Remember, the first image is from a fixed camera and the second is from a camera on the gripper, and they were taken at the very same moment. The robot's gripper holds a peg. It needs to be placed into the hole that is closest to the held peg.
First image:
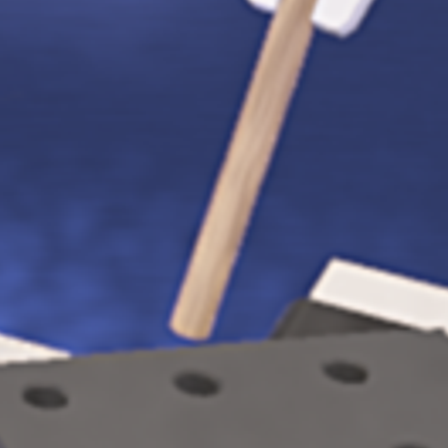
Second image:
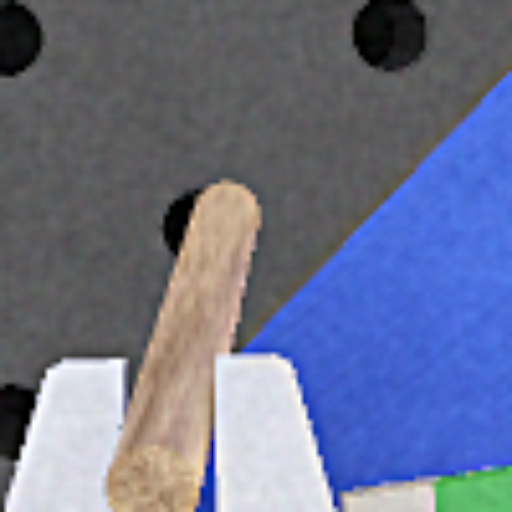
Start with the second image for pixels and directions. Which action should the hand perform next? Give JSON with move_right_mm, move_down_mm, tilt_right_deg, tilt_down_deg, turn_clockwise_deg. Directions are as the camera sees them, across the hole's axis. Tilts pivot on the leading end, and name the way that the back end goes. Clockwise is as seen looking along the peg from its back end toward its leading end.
{"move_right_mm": -1.5, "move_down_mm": 1.6, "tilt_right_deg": 6, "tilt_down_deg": -10, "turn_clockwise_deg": 0}
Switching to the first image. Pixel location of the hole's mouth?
(197, 382)
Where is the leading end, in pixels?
(189, 329)
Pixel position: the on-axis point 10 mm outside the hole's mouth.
(208, 313)
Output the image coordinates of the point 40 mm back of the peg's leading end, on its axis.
(288, 37)
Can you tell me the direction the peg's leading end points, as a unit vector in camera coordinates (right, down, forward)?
[-0.25, 0.91, 0.34]
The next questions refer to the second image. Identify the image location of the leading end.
(226, 214)
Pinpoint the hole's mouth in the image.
(200, 228)
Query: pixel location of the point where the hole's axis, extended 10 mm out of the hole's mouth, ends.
(206, 239)
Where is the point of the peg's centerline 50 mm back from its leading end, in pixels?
(164, 441)
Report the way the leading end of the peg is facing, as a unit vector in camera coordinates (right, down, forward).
[0.05, -0.19, 0.98]
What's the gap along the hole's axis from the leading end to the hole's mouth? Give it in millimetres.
8 mm
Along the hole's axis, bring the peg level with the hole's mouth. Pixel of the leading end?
(221, 206)
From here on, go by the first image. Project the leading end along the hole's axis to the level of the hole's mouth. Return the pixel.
(180, 384)
